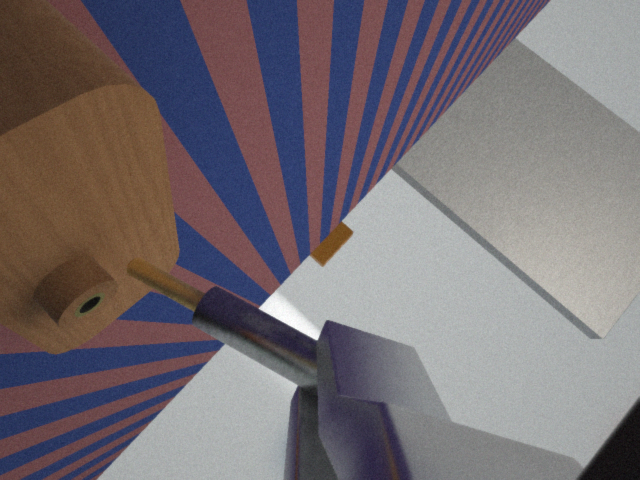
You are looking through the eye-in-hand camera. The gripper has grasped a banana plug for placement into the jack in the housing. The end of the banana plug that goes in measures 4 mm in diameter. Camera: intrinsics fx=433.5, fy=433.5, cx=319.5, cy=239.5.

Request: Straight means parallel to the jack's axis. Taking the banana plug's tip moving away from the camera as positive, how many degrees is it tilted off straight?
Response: 11°

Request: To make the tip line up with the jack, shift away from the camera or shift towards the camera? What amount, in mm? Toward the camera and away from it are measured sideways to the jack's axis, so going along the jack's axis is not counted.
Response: 4 mm away

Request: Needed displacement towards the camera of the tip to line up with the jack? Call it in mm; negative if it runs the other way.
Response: -4

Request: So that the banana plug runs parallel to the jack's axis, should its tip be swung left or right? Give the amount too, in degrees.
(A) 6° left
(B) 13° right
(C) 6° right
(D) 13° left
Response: B

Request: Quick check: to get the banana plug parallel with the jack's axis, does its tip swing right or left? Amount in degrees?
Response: 13° right

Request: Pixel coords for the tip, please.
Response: [132, 264]

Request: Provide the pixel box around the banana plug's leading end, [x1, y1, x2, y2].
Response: [126, 258, 137, 271]

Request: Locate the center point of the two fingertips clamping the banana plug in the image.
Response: [351, 376]

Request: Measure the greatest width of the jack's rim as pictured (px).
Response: 25

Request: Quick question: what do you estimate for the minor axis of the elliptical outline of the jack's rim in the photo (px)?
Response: 9

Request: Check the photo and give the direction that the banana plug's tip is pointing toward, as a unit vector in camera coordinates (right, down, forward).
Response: [-0.88, -0.43, 0.21]

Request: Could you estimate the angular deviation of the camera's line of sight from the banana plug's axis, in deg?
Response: 59

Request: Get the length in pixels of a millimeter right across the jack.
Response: 5.6

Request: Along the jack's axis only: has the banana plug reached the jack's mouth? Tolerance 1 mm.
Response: yes

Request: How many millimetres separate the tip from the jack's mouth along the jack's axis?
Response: 1 mm

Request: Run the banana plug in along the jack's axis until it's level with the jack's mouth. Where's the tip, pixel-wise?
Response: [130, 263]

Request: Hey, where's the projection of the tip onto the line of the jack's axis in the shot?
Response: [91, 306]
